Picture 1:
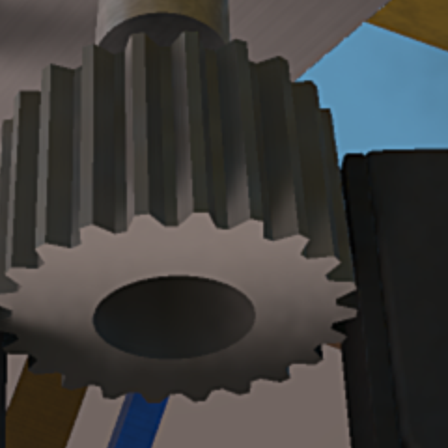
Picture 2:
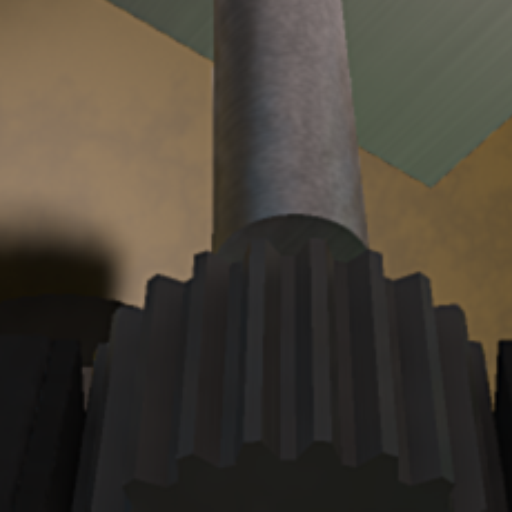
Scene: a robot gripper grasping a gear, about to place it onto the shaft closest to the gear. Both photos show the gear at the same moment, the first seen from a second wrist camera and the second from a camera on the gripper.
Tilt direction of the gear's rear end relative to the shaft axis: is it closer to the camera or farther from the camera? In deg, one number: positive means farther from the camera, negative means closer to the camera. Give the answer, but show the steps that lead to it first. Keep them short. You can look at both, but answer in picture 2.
Leading end at (289, 389)
10 mm back along its center line: (289, 495)
If it were straight, that would be at (295, 502)
The difference has a component of 6.7 px closer to the camera
At about 8.51 px/mm, that's 6.7 / 8.51 = 0.8 mm
Its rear end leans asin(0.8 / 10) = 5° that way, so its leading end points farther from the camera
=> -5
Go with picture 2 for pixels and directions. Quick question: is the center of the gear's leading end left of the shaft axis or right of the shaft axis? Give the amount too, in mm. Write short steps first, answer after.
Leading end at (289, 389), shaft at (291, 271)
Gap along the axis ≈ 11.7 mm
Pushed straight on, it lands at (284, 275)
Its miss has a component of 7.7 px left
Scale that way ≈ 11.8 px/mm
Offset = 7.7 / 11.8 = 0.7 mm
=> left, 0.7 mm
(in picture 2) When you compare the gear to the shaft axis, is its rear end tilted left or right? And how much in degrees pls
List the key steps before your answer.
Leading end at (289, 389)
10 mm back along its center line: (289, 495)
If it were straight, that would be at (295, 502)
The difference has a component of 5.1 px left
At about 13.84 px/mm, that's 5.1 / 13.84 = 0.4 mm
Its rear end leans asin(0.4 / 10) = 2° that way, so its leading end points right
=> left, 2°
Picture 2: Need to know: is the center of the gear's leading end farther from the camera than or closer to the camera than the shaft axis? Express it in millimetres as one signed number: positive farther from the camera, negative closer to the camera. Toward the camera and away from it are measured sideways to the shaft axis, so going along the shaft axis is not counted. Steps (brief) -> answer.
Picture 2: leading end at (289, 389), shaft at (291, 271)
Picture 1: leading end at (167, 148), shaft at (162, 65)
Let g be the gap along the axis, d the offset away from picture 2's camera, and s the offset to the right in picture 2
s ≈ -0.6 mm
In picture 2 it looks 8.9 mm out along the axis: 0.73 g + 0.68 d = 8.9
In picture 1 it looks 7.7 mm out along the axis: 0.68 g - 0.73 d + 0.05 s = 7.7
Solving: g = 11.8 mm, d = 0.4 mm
=> 0.4
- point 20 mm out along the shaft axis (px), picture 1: (159, 219)
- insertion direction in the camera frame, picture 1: [0.01, -0.78, 0.63]
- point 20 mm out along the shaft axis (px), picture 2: (303, 477)
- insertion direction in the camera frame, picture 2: [-0.04, -0.55, 0.84]
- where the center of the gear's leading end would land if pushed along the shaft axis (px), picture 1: (168, 62)
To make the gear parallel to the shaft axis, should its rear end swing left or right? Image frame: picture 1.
left
